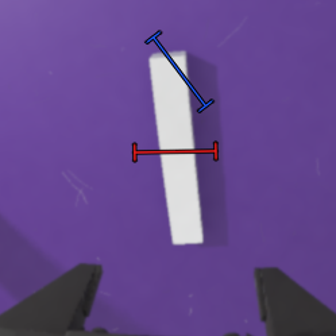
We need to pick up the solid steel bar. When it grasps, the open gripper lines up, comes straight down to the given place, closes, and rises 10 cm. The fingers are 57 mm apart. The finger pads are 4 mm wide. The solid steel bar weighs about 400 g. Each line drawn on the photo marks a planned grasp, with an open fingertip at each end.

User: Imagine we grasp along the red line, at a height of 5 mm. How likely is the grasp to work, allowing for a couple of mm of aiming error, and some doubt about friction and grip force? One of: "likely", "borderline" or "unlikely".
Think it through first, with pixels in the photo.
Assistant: Open fingertips: (134, 152) and (215, 151)
Way in: clear.
The fingers overlap it by 12 mm from their tips.
Width at the pads: 21 mm
Once gripped, the pads press on it head-on.
Weight: about 400 g
Center of mass: (178, 154), 1 mm horizontally from the middle of where it's gripped
The pads can hold that.
Answer: likely
